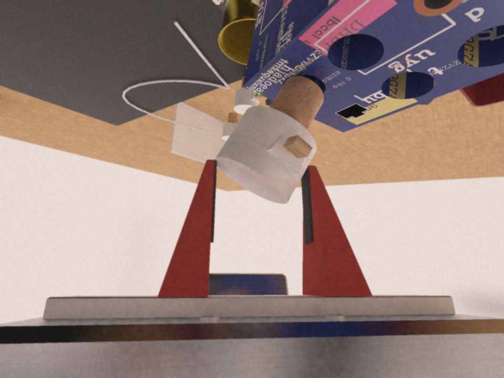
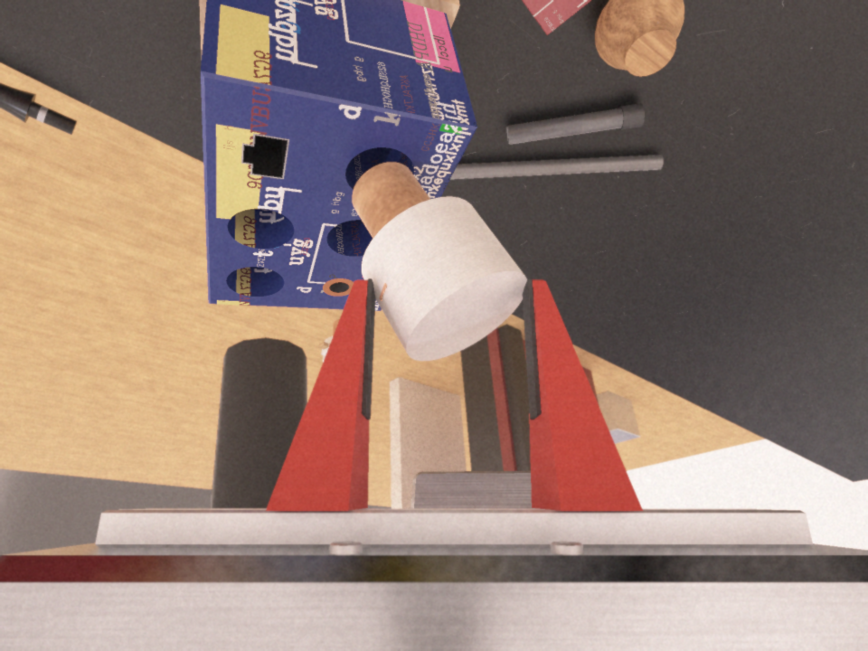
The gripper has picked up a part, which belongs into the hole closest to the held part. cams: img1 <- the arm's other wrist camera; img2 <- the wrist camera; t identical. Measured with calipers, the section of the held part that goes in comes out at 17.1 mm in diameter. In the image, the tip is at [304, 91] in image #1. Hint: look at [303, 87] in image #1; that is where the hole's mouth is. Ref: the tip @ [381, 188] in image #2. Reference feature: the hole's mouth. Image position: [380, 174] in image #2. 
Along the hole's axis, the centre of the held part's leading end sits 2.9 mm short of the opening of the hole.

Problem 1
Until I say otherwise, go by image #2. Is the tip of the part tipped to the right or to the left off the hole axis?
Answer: Left

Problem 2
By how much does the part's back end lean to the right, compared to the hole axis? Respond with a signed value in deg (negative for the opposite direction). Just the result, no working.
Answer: 20

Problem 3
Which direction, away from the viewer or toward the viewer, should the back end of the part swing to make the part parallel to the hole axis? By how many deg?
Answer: 0 degrees

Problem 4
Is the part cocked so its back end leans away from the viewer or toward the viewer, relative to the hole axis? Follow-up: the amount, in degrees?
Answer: 0 degrees

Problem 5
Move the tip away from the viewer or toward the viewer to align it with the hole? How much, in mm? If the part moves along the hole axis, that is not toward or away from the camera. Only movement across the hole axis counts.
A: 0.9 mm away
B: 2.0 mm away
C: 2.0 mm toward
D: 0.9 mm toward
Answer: C
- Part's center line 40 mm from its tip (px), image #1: [255, 174]
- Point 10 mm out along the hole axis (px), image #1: [300, 109]
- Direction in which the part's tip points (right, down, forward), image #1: [0.50, -0.84, 0.22]
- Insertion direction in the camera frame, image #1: [0.17, -0.96, 0.21]
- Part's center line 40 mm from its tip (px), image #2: [460, 307]
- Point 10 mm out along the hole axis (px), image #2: [384, 204]
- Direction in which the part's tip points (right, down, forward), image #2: [-0.48, -0.78, 0.41]
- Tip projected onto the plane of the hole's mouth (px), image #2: [380, 179]
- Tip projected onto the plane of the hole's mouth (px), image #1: [305, 84]

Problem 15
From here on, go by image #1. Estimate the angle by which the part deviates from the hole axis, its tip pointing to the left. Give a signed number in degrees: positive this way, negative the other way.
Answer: -20

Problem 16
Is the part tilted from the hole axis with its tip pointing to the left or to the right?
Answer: Right
